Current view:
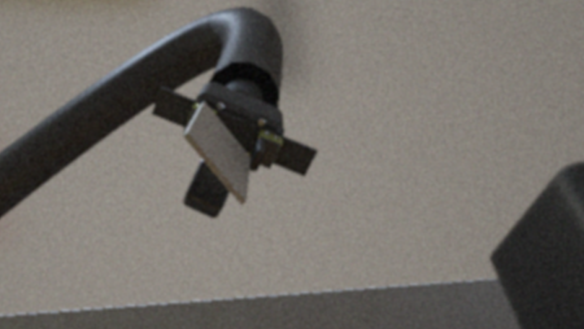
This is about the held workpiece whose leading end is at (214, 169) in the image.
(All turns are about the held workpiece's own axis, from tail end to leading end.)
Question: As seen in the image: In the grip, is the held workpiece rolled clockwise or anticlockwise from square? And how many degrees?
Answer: Clockwise, 29 degrees

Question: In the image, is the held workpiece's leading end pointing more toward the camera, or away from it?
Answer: Toward

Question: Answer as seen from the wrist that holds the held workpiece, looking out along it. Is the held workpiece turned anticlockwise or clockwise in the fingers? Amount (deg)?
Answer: Anticlockwise, 29 degrees

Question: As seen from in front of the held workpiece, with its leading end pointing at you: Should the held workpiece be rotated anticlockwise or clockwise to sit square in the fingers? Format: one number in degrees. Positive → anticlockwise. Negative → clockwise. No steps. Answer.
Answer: 29
